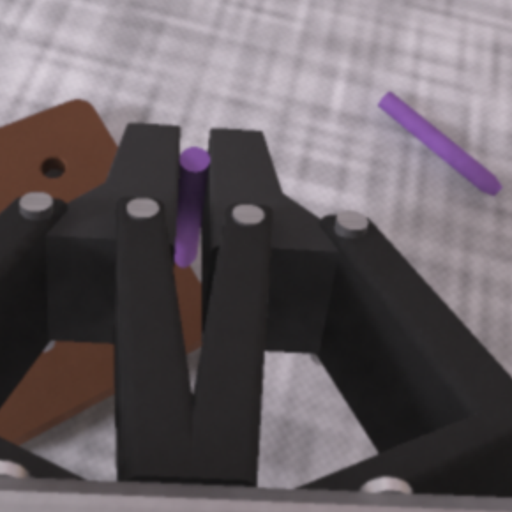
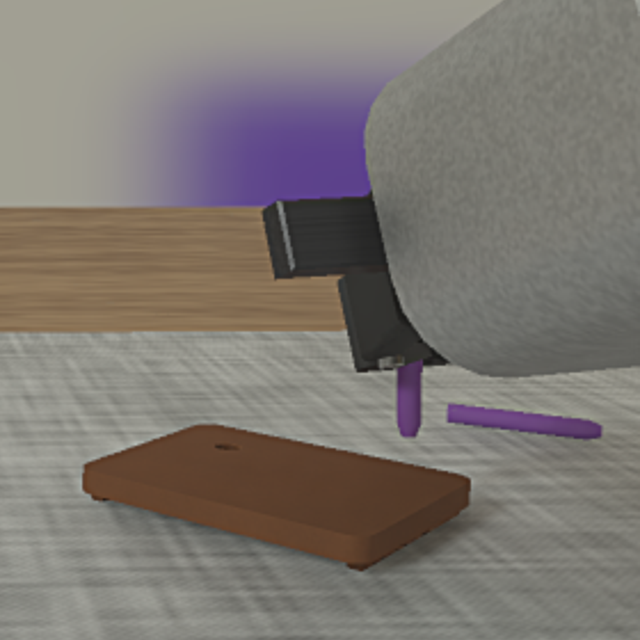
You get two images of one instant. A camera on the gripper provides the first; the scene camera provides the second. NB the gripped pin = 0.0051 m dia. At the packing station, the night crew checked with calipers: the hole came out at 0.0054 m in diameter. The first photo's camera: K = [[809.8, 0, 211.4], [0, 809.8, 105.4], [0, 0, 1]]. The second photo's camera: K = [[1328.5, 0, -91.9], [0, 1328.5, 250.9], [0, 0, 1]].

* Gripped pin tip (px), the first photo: (183, 260)
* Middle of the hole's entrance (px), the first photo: (53, 167)
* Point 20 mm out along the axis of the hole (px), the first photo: (48, 114)
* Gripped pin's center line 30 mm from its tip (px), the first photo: (192, 178)
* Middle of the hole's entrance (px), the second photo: (227, 446)
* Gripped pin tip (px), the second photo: (408, 436)
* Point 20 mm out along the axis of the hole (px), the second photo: (230, 359)
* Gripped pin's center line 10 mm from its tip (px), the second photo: (409, 390)
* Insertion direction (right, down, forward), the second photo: [0.00, 0.99, 0.13]
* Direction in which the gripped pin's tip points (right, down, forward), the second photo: [0.03, 0.99, 0.11]
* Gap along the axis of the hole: 6.7 mm
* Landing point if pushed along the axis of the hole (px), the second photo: (407, 466)
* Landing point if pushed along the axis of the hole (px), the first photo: (181, 274)

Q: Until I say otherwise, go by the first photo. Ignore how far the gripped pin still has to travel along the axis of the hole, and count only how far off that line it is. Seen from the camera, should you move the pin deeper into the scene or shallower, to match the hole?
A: Deeper

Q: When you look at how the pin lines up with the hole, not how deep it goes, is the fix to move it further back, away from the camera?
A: Yes

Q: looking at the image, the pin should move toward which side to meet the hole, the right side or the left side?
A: the left side

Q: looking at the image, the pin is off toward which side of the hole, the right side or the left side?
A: the right side

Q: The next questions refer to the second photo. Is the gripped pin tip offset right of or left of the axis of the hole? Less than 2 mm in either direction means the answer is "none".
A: Right
